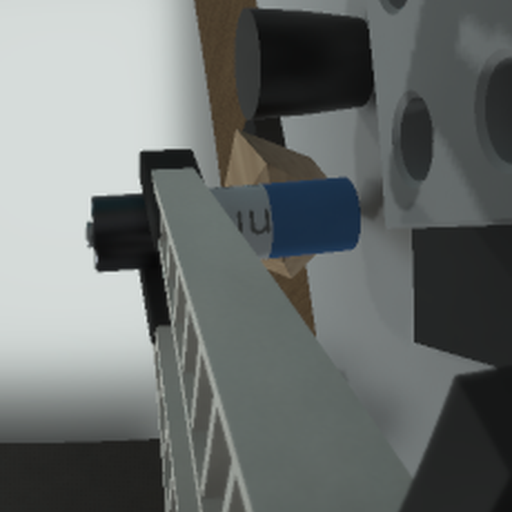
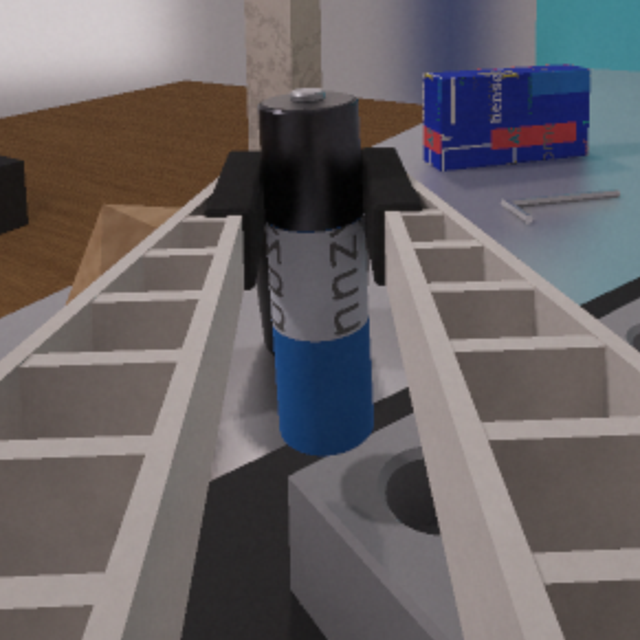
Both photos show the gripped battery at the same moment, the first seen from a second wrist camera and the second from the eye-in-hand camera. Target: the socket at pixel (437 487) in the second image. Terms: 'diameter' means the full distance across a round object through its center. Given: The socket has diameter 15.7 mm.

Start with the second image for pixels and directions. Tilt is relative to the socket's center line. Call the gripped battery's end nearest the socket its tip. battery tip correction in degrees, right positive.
-2
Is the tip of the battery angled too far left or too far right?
Too far right
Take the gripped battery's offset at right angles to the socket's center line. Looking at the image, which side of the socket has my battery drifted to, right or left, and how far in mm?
Left, 16.5 mm
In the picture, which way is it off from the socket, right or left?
left
